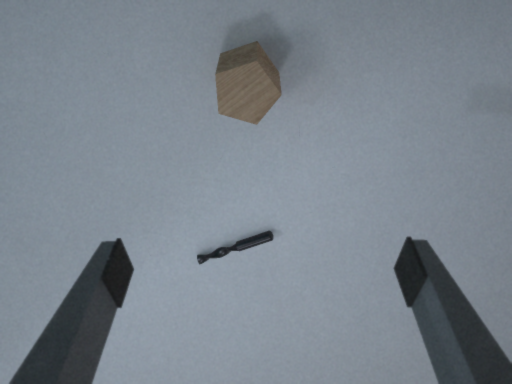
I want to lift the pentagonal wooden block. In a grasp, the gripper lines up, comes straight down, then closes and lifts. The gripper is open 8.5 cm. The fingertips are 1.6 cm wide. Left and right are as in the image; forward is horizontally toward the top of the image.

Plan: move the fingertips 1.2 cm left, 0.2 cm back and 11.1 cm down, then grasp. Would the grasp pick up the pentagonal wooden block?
Yes

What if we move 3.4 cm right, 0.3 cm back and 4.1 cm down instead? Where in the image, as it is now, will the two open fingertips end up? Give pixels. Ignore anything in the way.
[241, 179] and [450, 177]

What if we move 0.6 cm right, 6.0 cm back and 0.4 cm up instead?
[174, 349] and [376, 349]

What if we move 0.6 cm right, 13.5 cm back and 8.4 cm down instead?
[212, 276] and [324, 275]
